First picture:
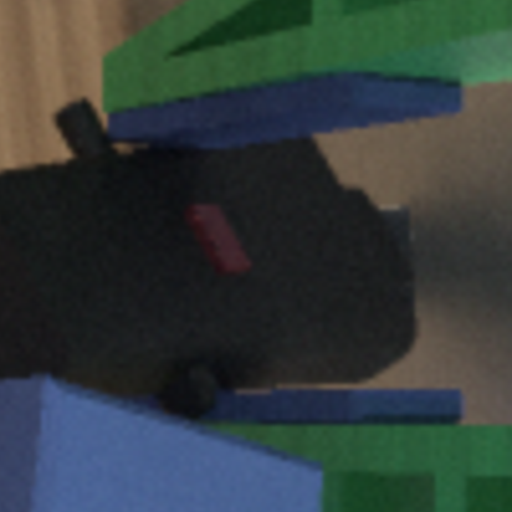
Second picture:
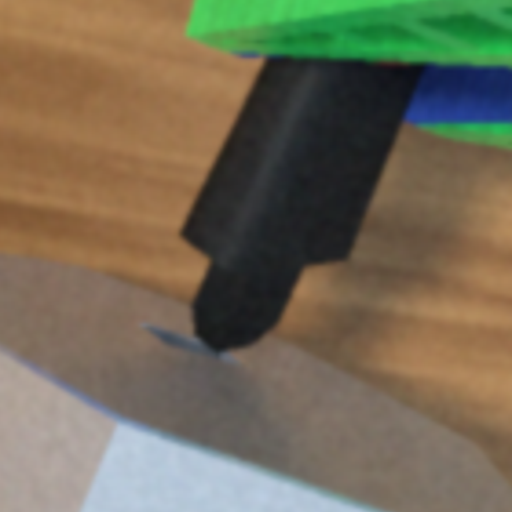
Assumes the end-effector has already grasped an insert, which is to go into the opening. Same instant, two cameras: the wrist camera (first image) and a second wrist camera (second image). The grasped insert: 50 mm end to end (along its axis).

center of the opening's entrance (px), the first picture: [381, 272]
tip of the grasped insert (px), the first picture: [381, 247]
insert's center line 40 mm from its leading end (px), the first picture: [88, 279]
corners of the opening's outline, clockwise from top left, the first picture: [349, 215], [407, 206], [413, 330], [355, 336]
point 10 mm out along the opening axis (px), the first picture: [292, 266]
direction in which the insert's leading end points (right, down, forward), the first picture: [0.47, -0.10, 0.88]
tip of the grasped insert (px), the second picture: [223, 341]
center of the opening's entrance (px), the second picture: [197, 345]
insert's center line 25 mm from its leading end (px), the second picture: [340, 79]
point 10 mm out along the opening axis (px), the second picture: [243, 236]
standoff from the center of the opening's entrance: 1.1 mm
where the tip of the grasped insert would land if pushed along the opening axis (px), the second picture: [218, 354]
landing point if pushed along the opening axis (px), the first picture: [391, 248]

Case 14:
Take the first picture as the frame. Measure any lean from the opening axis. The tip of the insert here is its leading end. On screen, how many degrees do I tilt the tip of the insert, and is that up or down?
5°, down

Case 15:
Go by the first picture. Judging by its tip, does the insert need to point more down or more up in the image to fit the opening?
down

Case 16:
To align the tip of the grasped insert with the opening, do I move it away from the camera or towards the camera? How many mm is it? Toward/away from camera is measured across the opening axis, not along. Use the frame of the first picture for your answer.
away, 0.8 mm

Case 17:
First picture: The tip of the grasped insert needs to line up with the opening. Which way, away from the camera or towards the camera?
away

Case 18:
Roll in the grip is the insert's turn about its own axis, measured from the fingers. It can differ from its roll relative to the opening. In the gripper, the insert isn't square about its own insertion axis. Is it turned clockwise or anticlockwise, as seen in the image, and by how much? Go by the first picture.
anticlockwise, 30°

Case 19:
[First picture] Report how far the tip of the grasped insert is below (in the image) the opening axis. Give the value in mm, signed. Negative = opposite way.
-1.7

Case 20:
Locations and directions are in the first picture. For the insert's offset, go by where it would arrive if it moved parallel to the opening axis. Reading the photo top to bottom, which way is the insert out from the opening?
Toward the top

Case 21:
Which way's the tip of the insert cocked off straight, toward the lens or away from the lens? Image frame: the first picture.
Away

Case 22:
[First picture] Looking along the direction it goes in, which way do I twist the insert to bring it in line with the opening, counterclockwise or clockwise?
Twist it 26° clockwise.

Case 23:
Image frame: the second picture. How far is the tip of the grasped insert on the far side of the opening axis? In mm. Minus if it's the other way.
0.0

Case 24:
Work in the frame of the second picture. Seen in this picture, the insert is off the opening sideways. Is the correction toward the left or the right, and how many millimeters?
Toward the left, 1.9 mm

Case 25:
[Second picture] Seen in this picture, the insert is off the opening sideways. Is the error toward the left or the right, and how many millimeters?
Toward the right, 1.9 mm
